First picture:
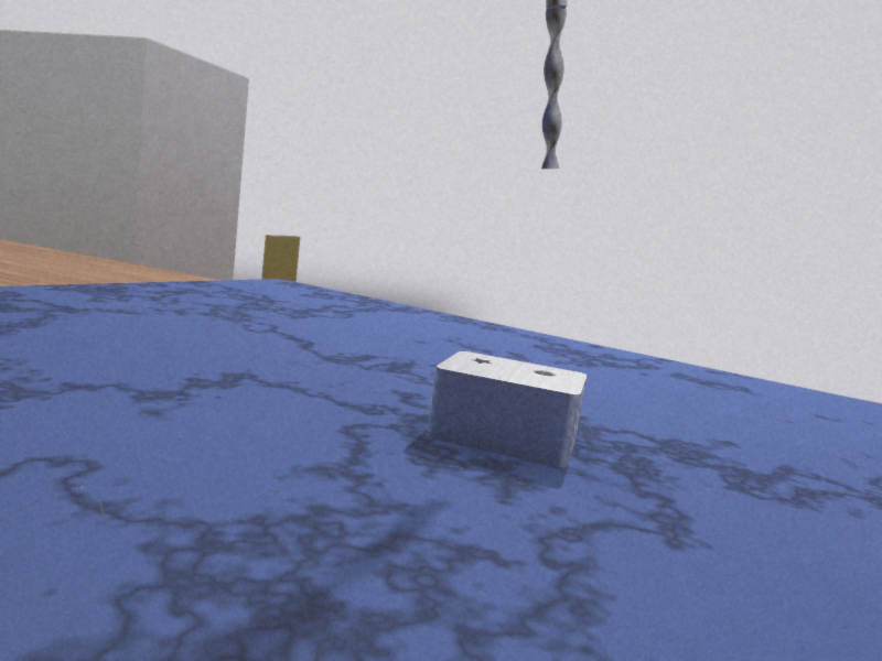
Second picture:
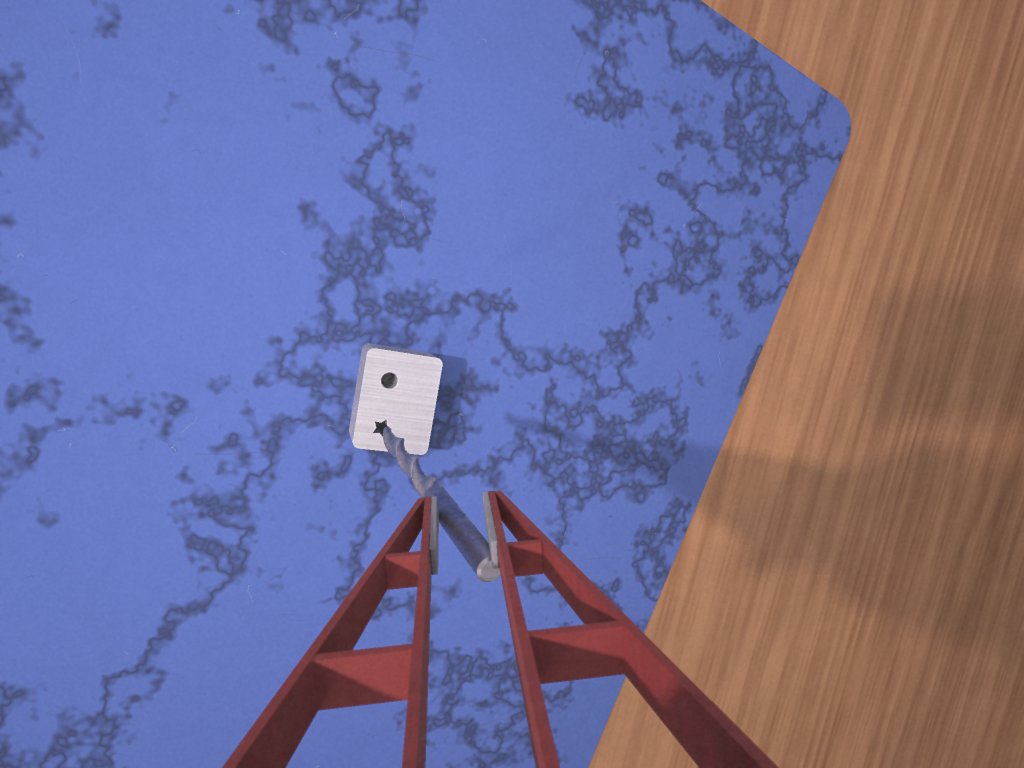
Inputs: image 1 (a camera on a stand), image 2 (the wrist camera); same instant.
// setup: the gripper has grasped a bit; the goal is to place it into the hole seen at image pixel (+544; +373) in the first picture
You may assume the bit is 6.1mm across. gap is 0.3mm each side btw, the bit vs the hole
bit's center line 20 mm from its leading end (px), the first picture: (552, 99)
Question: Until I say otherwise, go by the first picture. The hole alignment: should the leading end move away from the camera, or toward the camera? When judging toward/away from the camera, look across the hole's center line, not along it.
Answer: toward
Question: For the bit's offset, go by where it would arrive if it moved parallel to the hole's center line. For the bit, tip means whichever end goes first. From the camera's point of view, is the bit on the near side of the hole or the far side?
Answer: The far side.
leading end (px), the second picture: (388, 435)
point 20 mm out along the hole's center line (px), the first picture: (554, 309)
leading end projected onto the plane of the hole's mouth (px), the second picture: (368, 399)
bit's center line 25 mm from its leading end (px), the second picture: (411, 465)
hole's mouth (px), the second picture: (389, 380)
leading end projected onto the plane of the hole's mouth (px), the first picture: (519, 363)
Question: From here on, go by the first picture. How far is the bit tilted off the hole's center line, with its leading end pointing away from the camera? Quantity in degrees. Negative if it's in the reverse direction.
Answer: 8
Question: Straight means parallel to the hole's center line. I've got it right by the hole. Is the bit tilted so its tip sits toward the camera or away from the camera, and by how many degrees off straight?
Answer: Tip away from the camera, 8°
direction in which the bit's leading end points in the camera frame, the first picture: [0.01, 0.96, 0.28]
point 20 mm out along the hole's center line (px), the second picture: (396, 388)
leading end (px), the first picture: (550, 168)
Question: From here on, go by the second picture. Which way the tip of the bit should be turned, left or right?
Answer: It should be turned to the right.
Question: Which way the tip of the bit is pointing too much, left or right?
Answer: It points too much to the left.
